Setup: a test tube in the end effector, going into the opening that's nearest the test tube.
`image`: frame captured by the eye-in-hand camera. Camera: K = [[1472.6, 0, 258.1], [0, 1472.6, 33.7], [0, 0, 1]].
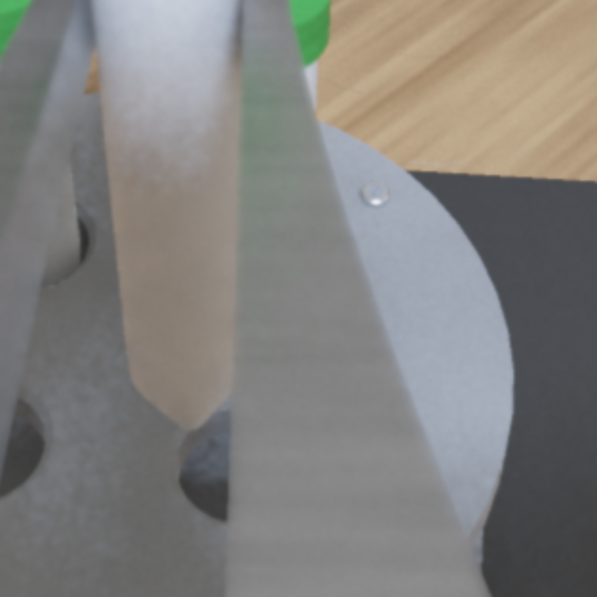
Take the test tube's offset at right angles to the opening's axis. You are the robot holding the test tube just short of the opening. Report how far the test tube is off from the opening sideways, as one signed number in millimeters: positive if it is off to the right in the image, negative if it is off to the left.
-6.6 mm
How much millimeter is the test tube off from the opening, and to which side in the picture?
6.6 mm to the left
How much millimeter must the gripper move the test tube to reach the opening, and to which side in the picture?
6.6 mm to the right
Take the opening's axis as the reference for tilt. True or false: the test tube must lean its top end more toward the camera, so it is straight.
False
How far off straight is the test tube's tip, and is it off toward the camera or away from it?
2°, away from the camera
